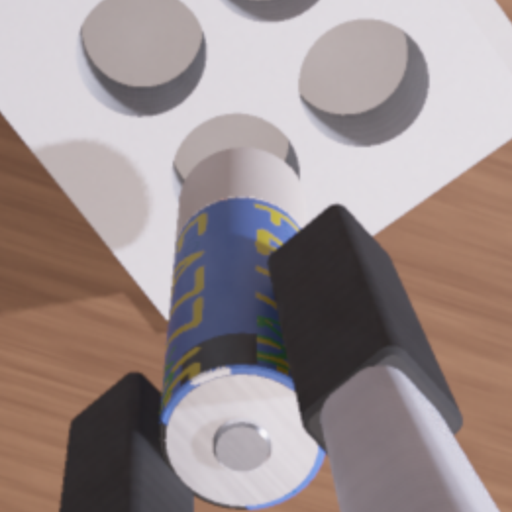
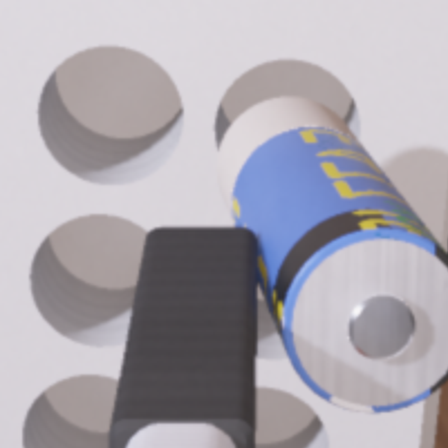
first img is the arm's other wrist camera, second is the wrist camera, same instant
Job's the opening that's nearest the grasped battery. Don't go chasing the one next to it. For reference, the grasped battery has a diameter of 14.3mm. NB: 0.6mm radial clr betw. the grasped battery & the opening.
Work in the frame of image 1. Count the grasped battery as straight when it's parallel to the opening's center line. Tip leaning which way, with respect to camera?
Toward the camera.

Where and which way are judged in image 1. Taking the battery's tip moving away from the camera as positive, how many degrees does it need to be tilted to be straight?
7°

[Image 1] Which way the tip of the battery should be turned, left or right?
It should be turned to the left.

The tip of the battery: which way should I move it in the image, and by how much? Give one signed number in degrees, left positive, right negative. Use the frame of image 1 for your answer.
4°

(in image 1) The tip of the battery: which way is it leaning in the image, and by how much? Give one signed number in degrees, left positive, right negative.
-4°
